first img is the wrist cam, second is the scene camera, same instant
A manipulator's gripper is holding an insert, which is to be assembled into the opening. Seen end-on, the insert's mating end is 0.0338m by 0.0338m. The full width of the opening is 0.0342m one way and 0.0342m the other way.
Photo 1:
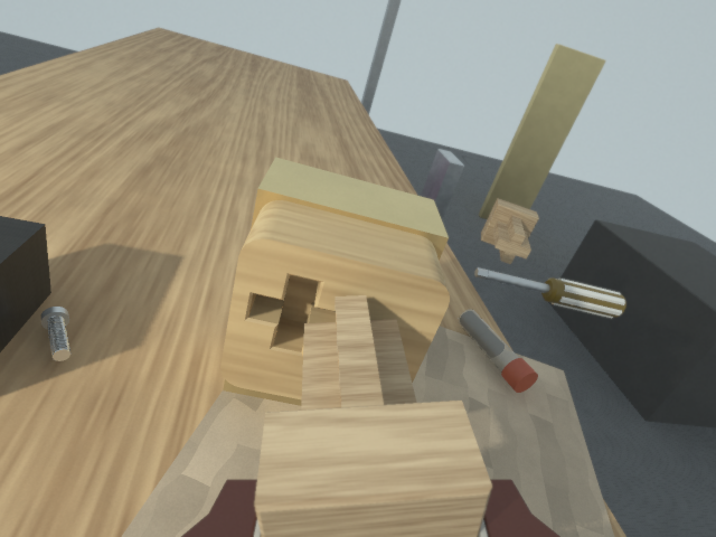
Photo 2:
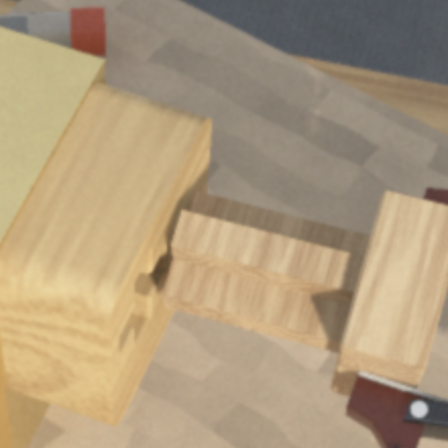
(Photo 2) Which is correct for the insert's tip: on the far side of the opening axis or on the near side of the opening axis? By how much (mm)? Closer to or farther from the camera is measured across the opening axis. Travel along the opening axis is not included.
Far side, 11.0 mm

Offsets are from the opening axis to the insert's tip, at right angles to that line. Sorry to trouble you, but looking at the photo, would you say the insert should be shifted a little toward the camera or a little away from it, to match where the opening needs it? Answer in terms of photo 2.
toward

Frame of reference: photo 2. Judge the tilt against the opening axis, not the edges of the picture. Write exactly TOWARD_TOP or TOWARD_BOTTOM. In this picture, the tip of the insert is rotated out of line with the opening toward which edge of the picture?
TOWARD_BOTTOM

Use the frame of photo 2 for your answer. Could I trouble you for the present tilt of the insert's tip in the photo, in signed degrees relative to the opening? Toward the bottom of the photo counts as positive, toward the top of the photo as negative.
+4°

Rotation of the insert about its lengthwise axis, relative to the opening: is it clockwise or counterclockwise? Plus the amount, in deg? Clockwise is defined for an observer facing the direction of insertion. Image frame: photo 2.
Counterclockwise, 16°

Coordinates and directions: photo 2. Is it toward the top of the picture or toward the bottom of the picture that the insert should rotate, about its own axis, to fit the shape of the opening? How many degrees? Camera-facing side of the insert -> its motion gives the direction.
Up, 16°

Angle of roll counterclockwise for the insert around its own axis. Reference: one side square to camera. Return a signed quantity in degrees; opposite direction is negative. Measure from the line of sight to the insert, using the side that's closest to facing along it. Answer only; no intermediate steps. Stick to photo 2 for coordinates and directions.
-20

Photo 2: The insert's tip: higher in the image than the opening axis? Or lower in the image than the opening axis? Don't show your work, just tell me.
Higher

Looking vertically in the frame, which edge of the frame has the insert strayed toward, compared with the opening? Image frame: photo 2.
The top edge

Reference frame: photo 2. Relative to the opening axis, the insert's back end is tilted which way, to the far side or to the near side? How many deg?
Far side, 3°

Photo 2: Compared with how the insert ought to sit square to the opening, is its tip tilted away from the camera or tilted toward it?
Toward it

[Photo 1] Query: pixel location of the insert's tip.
(350, 332)

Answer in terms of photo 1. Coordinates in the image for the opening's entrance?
(295, 317)

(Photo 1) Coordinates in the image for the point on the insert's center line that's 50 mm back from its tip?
(362, 451)

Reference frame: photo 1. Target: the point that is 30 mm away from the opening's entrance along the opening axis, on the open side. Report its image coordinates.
(283, 374)

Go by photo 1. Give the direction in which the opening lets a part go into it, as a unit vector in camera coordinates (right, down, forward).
[0.00, -0.51, 0.86]

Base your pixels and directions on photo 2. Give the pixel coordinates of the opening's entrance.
(143, 301)

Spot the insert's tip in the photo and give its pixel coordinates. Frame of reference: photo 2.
(179, 248)

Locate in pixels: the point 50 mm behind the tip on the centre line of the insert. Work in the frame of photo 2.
(343, 291)

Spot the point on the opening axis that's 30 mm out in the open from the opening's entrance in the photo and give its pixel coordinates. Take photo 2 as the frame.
(240, 335)

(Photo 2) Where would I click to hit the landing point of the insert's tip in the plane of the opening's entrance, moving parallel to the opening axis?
(170, 245)

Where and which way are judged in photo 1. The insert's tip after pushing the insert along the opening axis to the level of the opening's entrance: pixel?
(351, 328)
